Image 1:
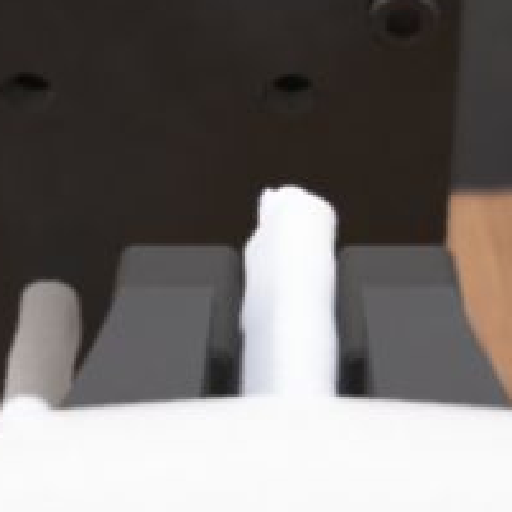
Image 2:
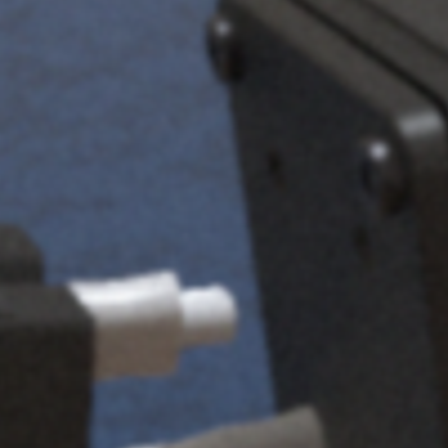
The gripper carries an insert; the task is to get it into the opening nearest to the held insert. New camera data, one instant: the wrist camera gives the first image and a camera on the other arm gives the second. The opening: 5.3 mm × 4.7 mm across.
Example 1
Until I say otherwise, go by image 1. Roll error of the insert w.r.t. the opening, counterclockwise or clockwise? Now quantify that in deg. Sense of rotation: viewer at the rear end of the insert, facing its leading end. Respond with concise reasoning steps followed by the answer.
Across its leading end, its midline runs from (267,194) to (313,218)
Matched to the opening, that would run from (263,206) to (317,206)
So it's rolled about 31° clockwise
Final answer: Clockwise, 31 degrees
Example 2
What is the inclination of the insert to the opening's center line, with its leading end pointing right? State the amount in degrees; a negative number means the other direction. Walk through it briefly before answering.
Leading end at (290,206)
20 mm back along its center line: (288,353)
If it were straight, that would be at (288,377)
The difference has a component of 0.2 px left
At about 12.96 px/mm, that's 0.2 / 12.96 = 0.0 mm
Its rear end leans asin(0.0 / 20) = 0° that way
Final answer: 0
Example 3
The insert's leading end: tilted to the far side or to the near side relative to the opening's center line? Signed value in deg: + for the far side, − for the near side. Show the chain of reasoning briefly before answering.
If it were straight, the insert would be seen about 41° from end-on
It's seen about 34° from end-on
Its rear end leans 41 - 34 = 7° to the near side, so its leading end points to the far side
Final answer: 7
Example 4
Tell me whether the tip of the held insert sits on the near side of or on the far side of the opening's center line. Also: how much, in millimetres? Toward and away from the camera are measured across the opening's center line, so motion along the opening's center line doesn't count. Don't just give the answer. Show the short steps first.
Image 1: leading end at (290,206), opening at (291,94)
Image 2: leading end at (229,317), opening at (364,250)
Let g be the gap along the axis, d the offset away from image 1's camera, and s the offset to the right in image 1
s ≈ 0.0 mm
In image 1 it looks 9.8 mm out along the axis: 0.6 g + 0.8 d = 9.8
In image 2 it looks 12.2 mm out along the axis: 0.97 g + 0.09 d - 0.24 s = 12.2
Solving: g = 12.3 mm, d = 3.0 mm
Final answer: Far side, 3.0 mm
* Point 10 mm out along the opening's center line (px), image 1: (291,162)
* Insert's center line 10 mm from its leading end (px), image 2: (112,331)
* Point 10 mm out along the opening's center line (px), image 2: (251,277)
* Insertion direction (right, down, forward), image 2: [0.94, -0.24, 0.23]
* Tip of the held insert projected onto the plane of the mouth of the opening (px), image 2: (369,283)
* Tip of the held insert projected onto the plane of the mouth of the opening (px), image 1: (291,120)
